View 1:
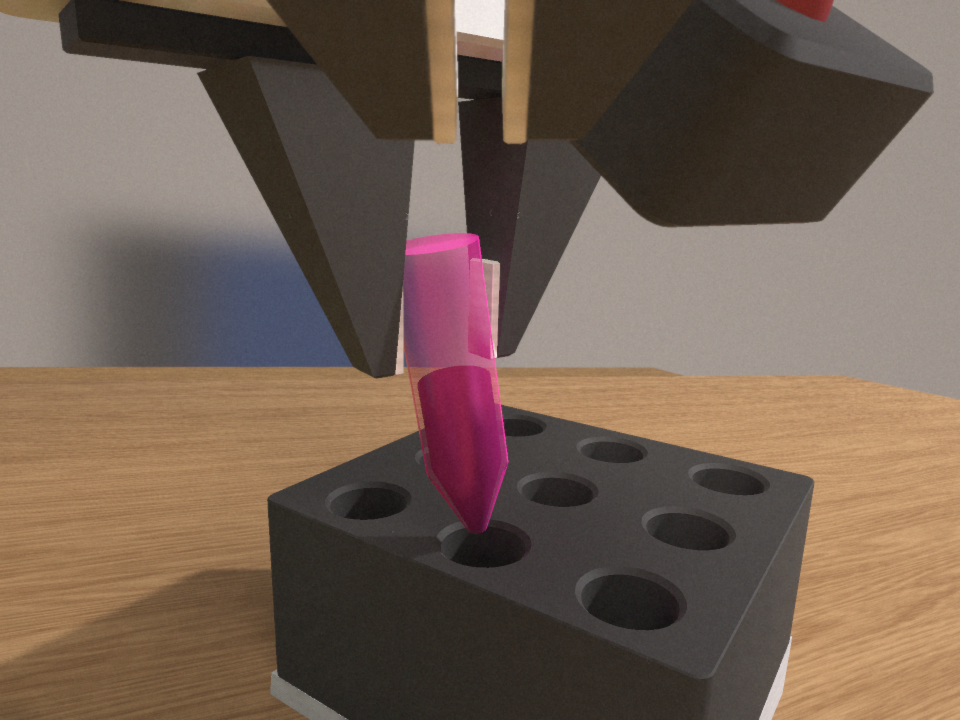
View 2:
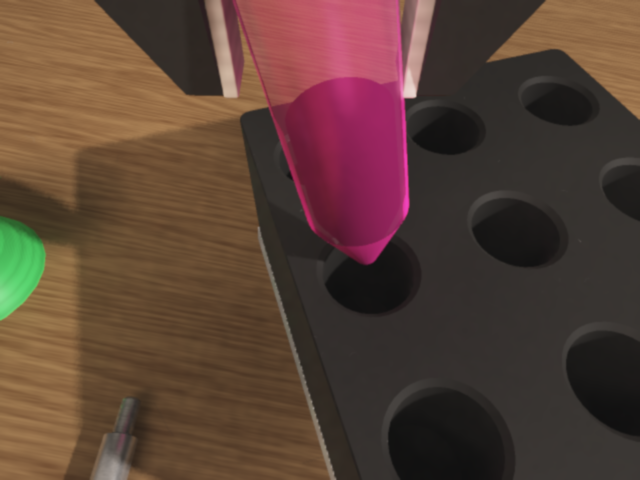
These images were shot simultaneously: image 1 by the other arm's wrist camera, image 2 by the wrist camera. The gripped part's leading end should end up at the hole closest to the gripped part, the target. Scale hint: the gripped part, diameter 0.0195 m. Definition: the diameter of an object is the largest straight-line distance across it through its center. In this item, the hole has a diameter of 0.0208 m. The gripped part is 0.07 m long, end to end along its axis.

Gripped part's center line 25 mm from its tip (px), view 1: (462, 436)
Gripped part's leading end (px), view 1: (477, 527)
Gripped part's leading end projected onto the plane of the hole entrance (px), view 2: (364, 262)
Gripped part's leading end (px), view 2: (366, 255)
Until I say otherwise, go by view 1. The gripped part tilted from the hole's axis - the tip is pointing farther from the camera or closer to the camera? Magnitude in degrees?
6° farther
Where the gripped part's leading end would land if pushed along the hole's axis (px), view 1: (476, 539)
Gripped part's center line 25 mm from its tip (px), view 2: (351, 177)
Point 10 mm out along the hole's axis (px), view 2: (373, 243)
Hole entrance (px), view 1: (483, 541)
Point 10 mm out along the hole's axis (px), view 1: (484, 504)
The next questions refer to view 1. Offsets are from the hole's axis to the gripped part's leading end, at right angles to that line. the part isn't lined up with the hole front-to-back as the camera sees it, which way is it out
back, away from the camera
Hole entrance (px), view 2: (368, 269)
